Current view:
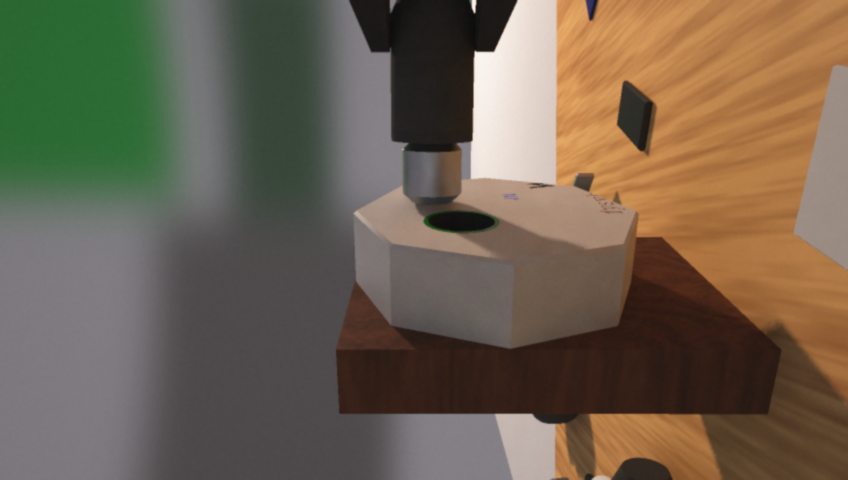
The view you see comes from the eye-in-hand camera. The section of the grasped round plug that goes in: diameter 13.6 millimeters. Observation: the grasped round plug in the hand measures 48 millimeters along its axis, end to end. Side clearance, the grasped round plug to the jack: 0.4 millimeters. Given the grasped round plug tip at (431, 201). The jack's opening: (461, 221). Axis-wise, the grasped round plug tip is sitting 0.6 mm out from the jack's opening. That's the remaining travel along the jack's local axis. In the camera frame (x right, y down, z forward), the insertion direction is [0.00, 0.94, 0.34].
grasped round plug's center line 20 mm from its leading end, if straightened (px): (432, 114)
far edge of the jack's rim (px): (460, 211)

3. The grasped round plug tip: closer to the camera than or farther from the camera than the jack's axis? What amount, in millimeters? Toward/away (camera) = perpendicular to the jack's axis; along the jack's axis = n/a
13.5 mm farther
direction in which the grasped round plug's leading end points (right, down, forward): [0.00, 0.97, 0.24]
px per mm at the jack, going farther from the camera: 1.4
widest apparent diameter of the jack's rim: 67 px
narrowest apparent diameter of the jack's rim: 20 px

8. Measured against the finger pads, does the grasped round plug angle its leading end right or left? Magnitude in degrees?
0°
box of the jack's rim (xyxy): [428, 211, 495, 231]
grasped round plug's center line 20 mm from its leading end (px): (432, 113)
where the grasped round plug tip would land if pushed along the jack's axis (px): (431, 203)

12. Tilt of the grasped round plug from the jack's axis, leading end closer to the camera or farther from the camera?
closer

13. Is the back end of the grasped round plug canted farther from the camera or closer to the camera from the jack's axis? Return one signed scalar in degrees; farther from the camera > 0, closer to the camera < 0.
6
